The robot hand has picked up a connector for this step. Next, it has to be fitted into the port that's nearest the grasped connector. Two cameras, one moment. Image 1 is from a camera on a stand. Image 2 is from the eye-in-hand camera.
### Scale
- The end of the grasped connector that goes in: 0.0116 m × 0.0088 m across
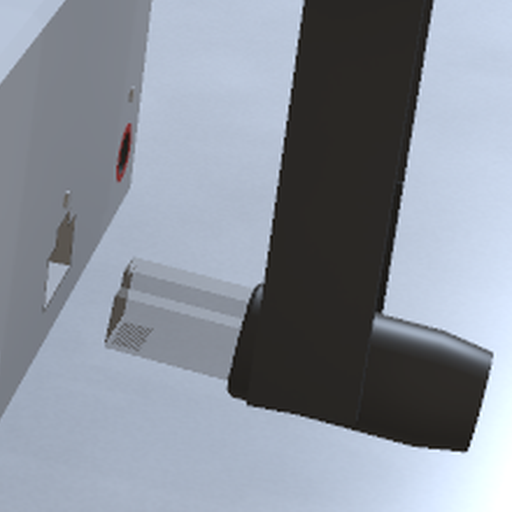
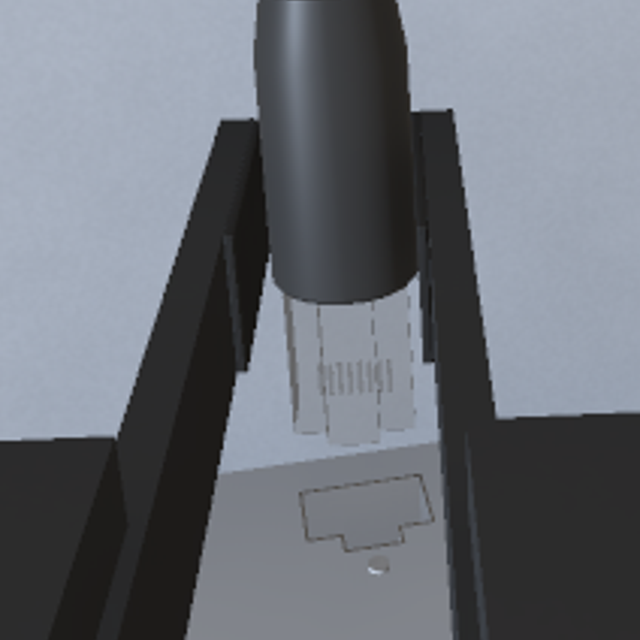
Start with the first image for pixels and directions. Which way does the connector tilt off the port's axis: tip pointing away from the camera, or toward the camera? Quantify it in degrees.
2° toward
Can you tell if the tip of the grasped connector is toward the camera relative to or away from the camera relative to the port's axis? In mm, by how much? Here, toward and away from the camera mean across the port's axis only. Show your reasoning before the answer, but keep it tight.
The first image: tip at x=119, y=305, port at x=59, y=262
The second image: tip at x=355, y=415, port at x=365, y=507
Let g be the gap along the axis, d the offset away from the first image's camera, and s the offset downward in the first image
s ≈ 3.6 mm
In the first image it looks 8.0 mm out along the axis: 0.98 g + 0.19 d = 8.0
In the second image it looks -0.4 mm across the axis (right is positive): -0.92 d + 0.4 s = -0.4
Solving: g = 7.8 mm, d = 2.0 mm
So: 2.0 mm away
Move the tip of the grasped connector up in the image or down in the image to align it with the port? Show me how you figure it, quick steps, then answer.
Tip at x=119, y=305, port at x=59, y=262
Gap along the axis ≈ 7.8 mm
Pushed straight in, it lands at x=56, y=292
Its miss has a component of 30.0 px down in the image
Scale that way ≈ 8.42 px/mm
Offset = 30.0 / 8.42 = 3.6 mm
So: up
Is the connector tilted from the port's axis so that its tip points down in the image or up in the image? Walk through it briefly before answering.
Tip at x=119, y=305
30 mm back along its center line: x=367, y=372
If it were straight, that would be at x=370, y=357
The difference has a component of 14.9 px down in the image
At about 8.63 px/mm, that's 14.9 / 8.63 = 1.7 mm
Its tail end leans asin(1.7 / 30) = 3° that way, so its tip points up in the image
So: up
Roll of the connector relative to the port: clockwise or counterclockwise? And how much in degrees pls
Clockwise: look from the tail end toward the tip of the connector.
9° clockwise
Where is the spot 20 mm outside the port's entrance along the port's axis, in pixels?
x=224, y=296
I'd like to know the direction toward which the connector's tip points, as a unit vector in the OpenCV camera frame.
[-0.95, -0.25, 0.17]
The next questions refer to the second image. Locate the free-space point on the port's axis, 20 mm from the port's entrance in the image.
x=353, y=326
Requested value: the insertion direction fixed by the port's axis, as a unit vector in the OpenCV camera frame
[0.05, 0.95, 0.31]
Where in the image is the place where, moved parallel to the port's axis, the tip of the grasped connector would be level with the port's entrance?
x=360, y=480
